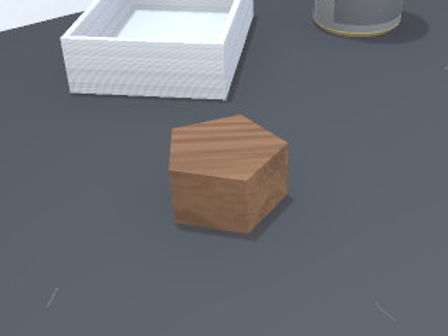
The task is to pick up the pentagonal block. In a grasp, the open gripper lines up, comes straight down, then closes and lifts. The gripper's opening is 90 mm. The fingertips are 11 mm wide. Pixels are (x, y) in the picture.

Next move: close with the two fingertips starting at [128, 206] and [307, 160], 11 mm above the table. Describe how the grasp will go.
It's held firmly, and lifts cleanly.
